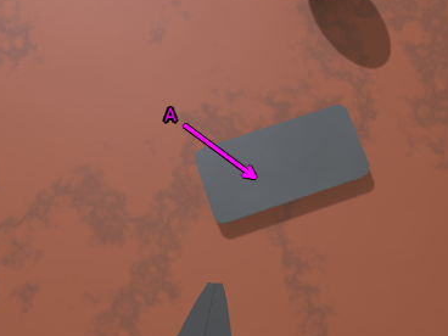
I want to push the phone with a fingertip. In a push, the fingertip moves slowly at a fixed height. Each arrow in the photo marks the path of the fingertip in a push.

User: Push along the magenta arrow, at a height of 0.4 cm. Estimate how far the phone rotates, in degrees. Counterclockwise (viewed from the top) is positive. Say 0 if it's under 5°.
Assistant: 30

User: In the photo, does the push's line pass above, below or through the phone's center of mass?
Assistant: Below it

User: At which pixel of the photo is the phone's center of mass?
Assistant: (281, 163)

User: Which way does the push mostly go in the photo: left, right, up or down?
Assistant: right
